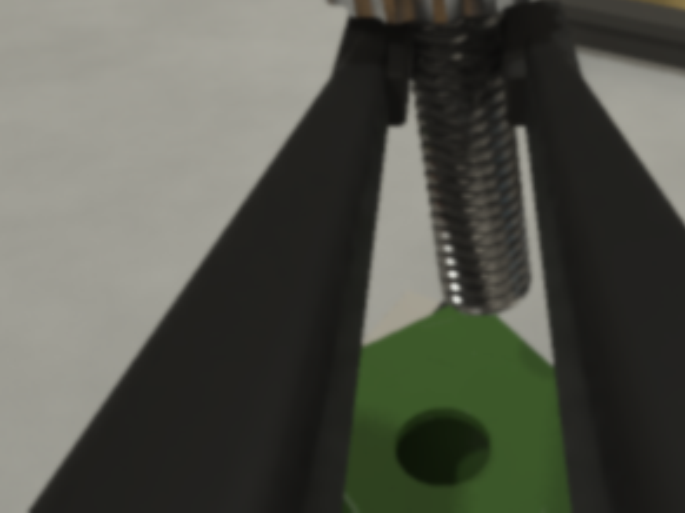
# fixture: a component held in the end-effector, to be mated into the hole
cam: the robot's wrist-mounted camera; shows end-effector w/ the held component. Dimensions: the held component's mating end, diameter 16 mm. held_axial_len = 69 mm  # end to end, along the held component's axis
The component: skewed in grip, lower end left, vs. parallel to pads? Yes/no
no
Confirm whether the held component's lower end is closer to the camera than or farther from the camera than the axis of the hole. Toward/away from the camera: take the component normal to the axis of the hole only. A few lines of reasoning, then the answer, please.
Lower end at [486, 285], hole at [442, 445]
Gap along the axis ≈ 30.4 mm
Pushed straight in, it lands at [484, 427]
Its miss has a component of 18.1 px farther from the camera
Scale that way ≈ 4.53 px/mm
Offset = 18.1 / 4.53 = 4.0 mm
Answer: farther
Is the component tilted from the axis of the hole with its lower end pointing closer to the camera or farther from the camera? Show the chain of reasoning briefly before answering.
If it were straight, the component would be seen about 52° from end-on
It's seen about 50° from end-on
Its upper end leans 52 - 50 = 2° closer to the camera, so its lower end points farther from the camera
Answer: farther
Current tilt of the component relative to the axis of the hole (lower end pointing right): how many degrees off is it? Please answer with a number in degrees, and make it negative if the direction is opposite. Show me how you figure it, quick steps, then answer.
Lower end at [486, 285]
50 mm back along its center line: [453, 18]
If it were straight, that would be at [489, 11]
The difference has a component of 36.0 px left
At about 6.58 px/mm, that's 36.0 / 6.58 = 5.5 mm
Its upper end leans asin(5.5 / 50) = 6° that way, so its lower end points right
Answer: 6
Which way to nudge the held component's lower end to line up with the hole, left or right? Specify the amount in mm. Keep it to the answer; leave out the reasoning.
7.4 mm left
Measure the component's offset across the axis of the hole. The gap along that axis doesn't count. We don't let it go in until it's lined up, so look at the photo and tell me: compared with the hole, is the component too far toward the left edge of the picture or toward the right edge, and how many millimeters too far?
Toward the right edge, 7.4 mm
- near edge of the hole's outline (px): [441, 486]
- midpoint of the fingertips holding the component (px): [456, 21]
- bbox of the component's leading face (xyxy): [444, 257, 529, 315]
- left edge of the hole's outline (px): [394, 444]
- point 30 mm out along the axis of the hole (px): [442, 303]
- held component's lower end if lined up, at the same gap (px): [442, 300]
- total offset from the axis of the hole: 8.4 mm
